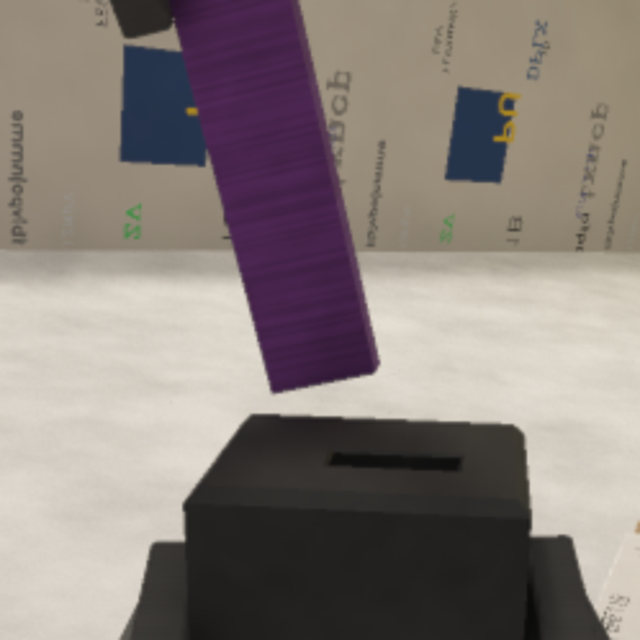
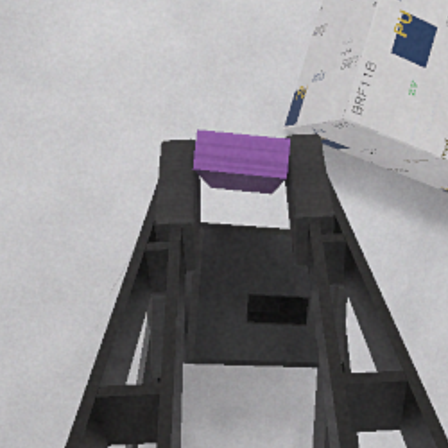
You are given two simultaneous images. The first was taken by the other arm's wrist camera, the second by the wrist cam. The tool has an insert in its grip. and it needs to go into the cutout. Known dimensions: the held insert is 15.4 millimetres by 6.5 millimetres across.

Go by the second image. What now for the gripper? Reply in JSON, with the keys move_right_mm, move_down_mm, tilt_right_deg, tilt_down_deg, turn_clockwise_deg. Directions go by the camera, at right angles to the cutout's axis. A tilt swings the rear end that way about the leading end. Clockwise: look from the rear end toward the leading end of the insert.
{"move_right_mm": 9.8, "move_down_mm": 33.2, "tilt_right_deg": 14, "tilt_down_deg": 1, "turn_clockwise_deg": -1}

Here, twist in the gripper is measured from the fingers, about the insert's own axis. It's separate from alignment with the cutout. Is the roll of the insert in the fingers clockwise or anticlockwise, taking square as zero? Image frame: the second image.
clockwise
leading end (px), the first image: [326, 379]
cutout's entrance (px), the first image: [394, 459]
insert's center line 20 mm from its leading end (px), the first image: [292, 237]
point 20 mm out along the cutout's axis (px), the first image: [398, 289]
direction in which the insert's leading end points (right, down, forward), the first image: [0.22, 0.90, 0.39]
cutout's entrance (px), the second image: [278, 310]
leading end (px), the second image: [242, 178]
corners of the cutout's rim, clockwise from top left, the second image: [249, 295], [308, 298], [306, 324], [247, 322]
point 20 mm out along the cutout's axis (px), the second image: [302, 319]
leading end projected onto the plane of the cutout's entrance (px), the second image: [241, 178]
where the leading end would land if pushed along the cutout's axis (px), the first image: [326, 392]

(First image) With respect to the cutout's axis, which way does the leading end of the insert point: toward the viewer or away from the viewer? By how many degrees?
1.3° toward
